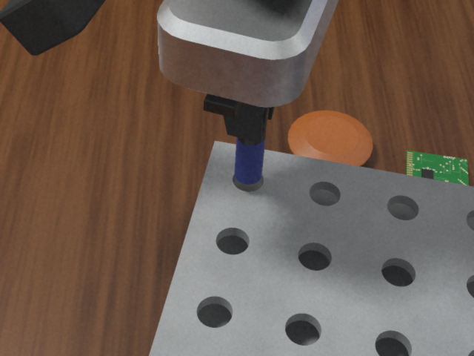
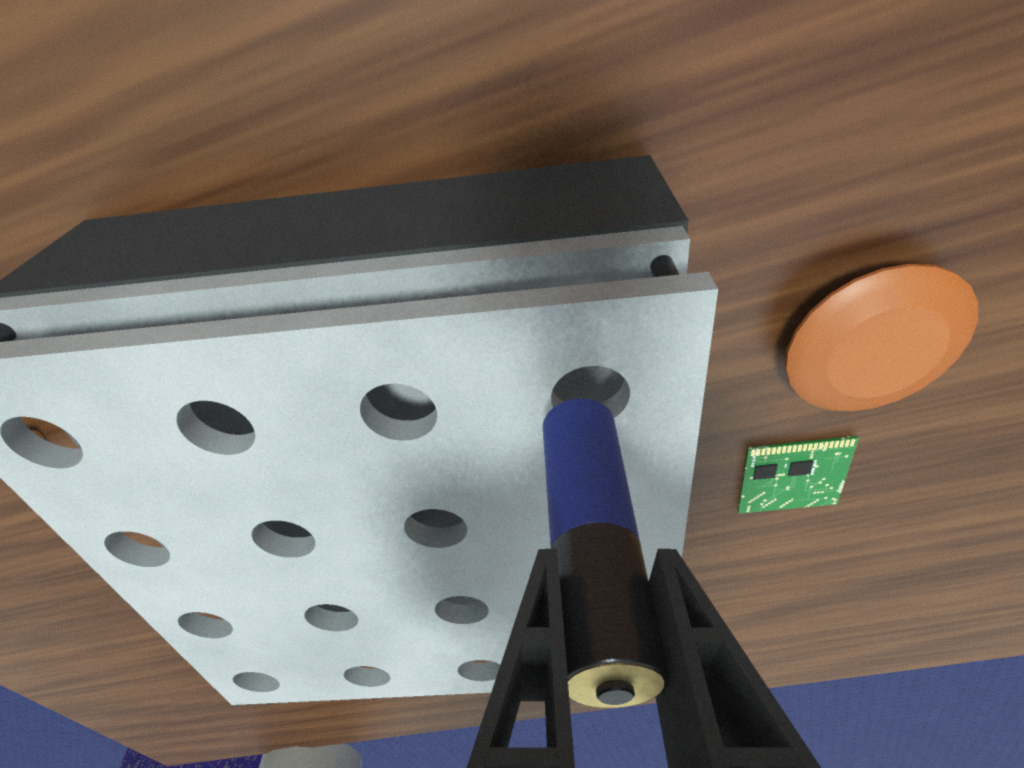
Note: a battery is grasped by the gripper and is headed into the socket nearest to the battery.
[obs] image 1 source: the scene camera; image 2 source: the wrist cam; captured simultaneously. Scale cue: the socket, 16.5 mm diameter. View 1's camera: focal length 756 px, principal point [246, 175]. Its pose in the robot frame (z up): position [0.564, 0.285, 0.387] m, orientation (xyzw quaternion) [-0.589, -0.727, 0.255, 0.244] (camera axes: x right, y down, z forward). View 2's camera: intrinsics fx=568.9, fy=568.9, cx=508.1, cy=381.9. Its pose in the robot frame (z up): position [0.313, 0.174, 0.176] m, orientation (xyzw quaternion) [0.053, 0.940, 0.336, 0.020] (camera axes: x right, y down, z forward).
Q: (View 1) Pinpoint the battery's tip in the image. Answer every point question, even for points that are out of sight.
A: [248, 174]

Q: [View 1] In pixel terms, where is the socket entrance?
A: [248, 179]

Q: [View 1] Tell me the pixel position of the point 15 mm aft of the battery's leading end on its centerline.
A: [249, 154]

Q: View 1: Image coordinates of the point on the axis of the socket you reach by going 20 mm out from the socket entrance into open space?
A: [250, 153]

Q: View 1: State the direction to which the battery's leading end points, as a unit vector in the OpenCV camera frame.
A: [-0.05, 0.66, 0.75]

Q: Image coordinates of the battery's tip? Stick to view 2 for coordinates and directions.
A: [578, 424]

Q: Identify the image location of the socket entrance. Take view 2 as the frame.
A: [590, 397]

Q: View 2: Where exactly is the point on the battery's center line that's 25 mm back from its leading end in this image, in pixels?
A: [592, 528]

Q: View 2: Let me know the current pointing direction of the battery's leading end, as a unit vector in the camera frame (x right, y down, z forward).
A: [0.00, -0.63, 0.78]

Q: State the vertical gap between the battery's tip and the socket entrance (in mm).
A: 7.8

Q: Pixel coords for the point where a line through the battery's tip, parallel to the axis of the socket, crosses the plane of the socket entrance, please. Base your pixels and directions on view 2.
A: [574, 398]

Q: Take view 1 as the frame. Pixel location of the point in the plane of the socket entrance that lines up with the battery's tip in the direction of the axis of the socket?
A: [247, 184]

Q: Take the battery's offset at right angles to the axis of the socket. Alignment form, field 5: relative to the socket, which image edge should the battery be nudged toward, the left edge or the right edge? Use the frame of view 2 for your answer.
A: Right edge

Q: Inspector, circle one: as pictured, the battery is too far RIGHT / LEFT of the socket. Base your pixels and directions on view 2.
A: Left

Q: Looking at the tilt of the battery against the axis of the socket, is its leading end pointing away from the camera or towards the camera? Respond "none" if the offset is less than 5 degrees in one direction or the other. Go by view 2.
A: none
